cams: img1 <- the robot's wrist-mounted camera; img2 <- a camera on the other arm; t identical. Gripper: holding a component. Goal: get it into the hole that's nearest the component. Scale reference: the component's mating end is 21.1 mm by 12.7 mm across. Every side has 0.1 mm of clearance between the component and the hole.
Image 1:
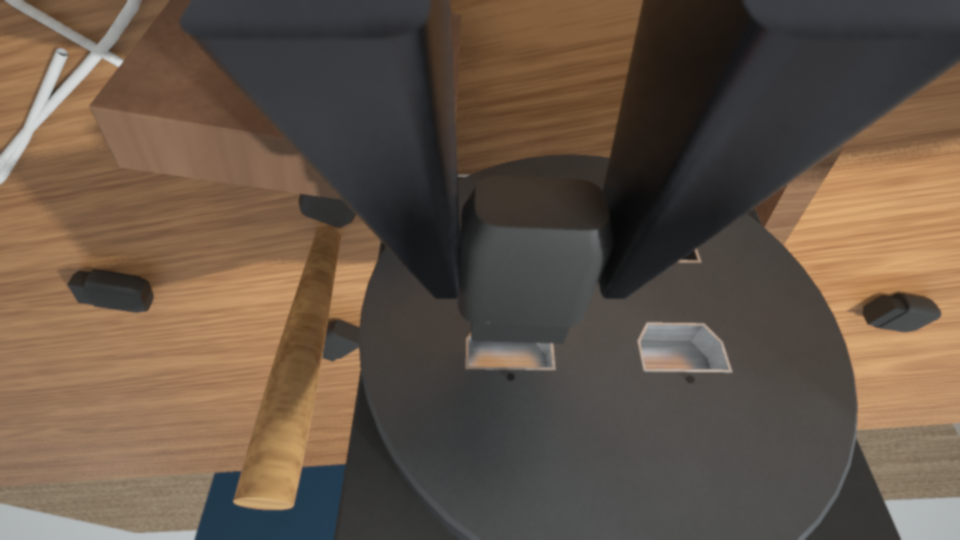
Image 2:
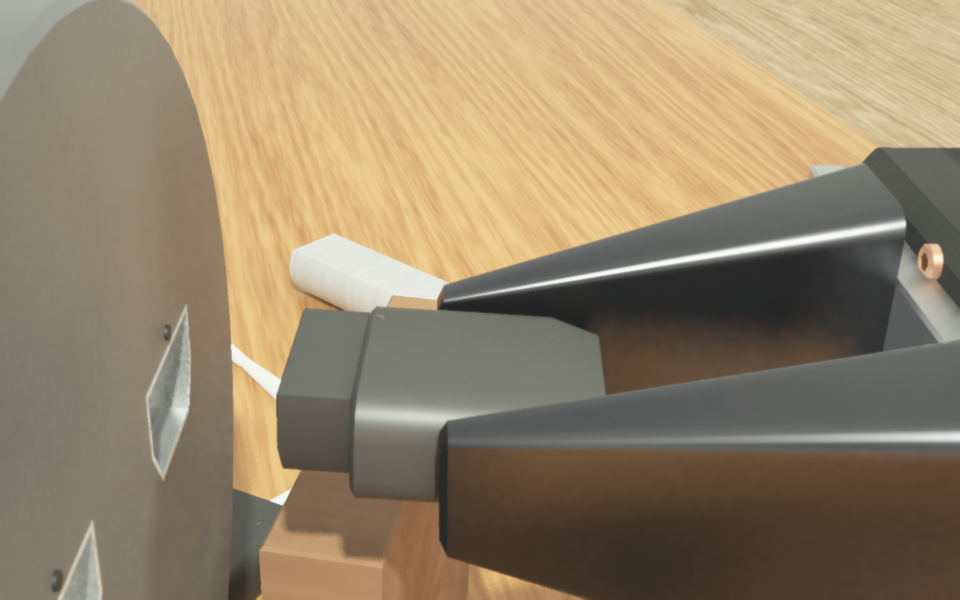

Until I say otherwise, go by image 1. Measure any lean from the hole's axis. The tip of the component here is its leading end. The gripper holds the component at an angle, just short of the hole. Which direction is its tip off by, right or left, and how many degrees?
Left, 2 degrees

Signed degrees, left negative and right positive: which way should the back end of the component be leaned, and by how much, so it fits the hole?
-2°

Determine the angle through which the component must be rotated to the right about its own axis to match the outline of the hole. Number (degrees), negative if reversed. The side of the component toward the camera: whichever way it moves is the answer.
0

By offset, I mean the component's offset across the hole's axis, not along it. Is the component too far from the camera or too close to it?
Too close to the camera, by 1.3 mm.

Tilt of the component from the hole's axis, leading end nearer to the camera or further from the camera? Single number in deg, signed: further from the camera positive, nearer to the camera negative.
-2

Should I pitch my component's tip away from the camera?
Yes.
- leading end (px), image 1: (516, 319)
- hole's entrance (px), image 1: (509, 344)
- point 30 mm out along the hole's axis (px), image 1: (520, 277)
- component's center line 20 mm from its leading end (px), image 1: (527, 266)
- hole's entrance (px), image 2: (171, 397)
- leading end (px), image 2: (290, 392)
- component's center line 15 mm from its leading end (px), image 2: (410, 400)
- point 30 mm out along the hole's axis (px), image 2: (411, 403)
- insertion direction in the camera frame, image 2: [-1.00, -0.03, -0.03]
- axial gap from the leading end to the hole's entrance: 15.0 mm
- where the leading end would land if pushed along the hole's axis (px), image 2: (170, 389)
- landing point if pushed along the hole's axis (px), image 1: (511, 349)
